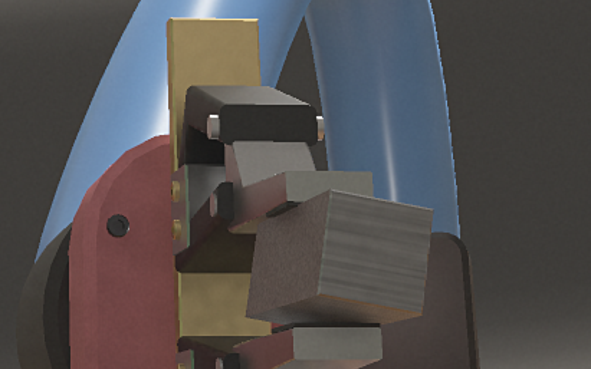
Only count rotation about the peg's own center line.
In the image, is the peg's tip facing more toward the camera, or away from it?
Toward
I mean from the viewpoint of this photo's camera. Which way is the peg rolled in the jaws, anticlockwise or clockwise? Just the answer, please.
Clockwise
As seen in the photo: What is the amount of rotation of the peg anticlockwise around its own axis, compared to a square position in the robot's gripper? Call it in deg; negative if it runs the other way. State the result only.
-10
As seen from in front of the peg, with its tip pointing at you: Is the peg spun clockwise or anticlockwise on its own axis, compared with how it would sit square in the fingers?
Clockwise
